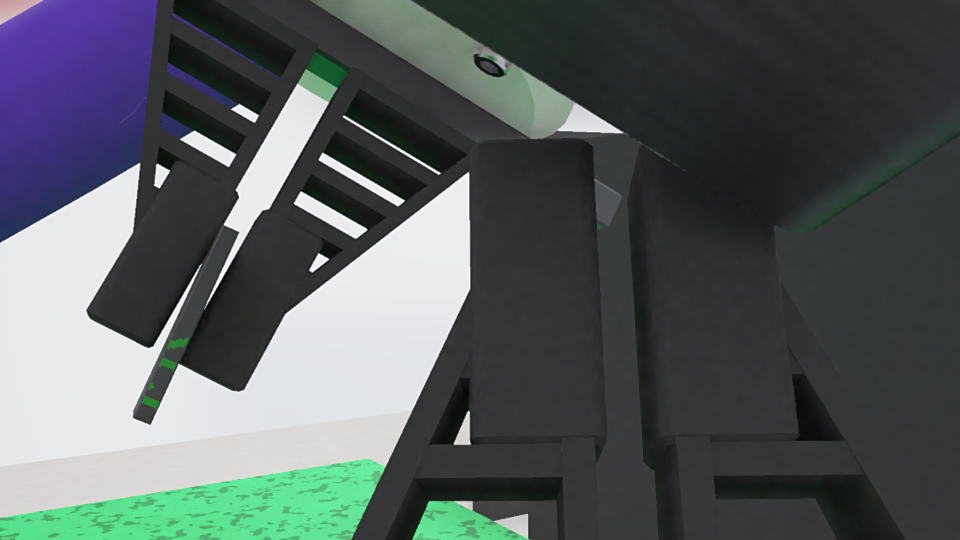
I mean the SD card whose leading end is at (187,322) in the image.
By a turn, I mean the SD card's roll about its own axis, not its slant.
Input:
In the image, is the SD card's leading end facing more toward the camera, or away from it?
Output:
Toward
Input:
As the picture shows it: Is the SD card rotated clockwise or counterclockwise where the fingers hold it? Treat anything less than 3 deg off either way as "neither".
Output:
Counterclockwise
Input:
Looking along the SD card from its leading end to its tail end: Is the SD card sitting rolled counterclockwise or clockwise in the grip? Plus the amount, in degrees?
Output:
4.8 deg counterclockwise
